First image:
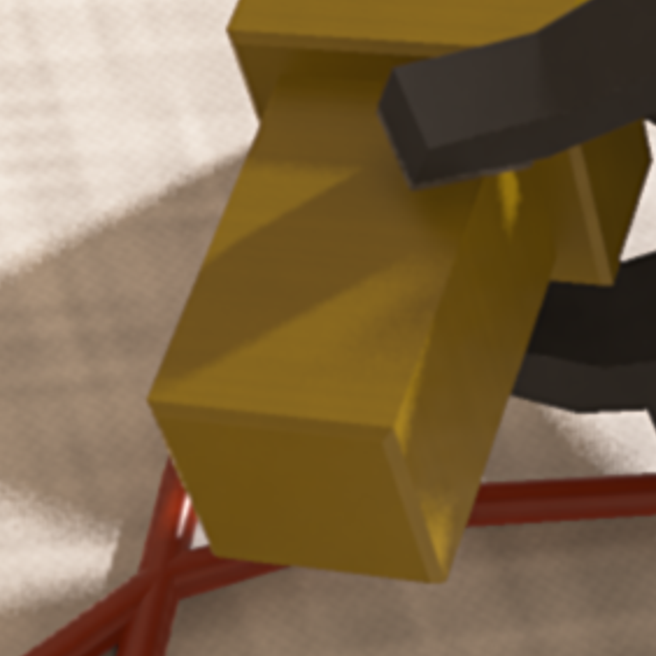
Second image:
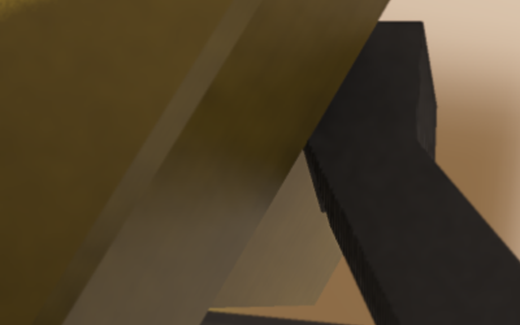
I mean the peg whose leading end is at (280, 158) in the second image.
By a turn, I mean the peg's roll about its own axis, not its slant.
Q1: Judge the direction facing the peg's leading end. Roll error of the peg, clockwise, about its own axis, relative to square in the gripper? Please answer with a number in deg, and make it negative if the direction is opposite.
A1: -27
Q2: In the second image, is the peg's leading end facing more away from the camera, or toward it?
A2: Away
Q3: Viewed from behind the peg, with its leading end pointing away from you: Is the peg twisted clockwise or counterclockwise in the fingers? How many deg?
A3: Clockwise, 27 degrees
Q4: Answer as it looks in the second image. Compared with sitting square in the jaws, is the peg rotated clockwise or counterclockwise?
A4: Clockwise
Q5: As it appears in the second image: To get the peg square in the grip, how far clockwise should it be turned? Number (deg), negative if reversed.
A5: -27
